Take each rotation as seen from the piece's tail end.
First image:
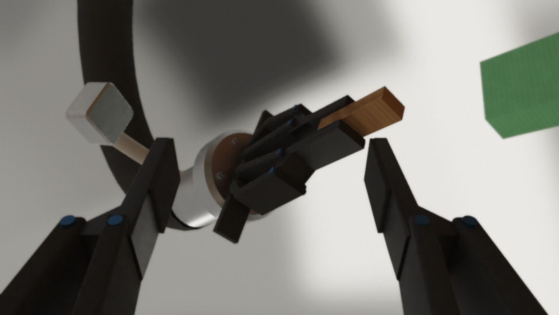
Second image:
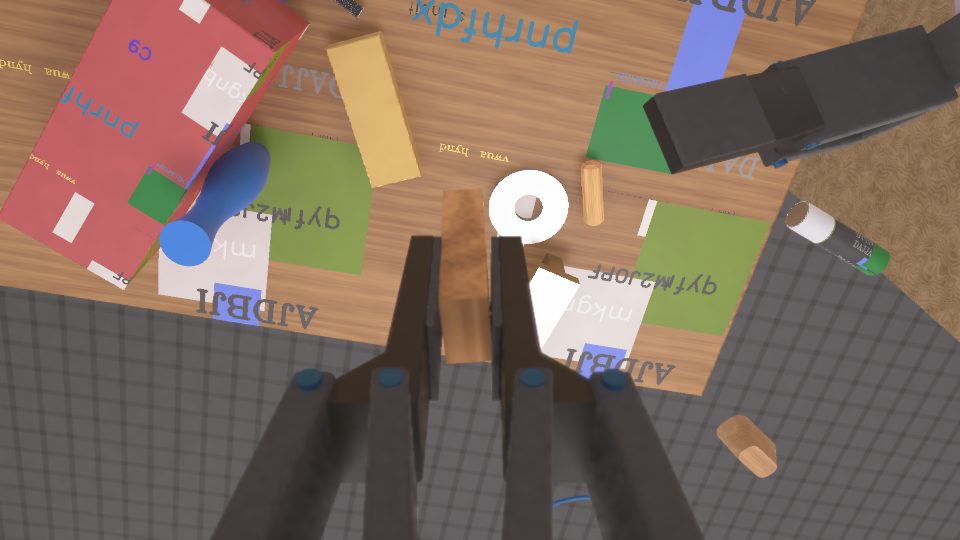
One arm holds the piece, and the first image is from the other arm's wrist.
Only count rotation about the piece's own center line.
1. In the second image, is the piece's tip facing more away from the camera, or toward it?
Away
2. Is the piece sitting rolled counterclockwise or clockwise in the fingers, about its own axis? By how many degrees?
Counterclockwise, 4°
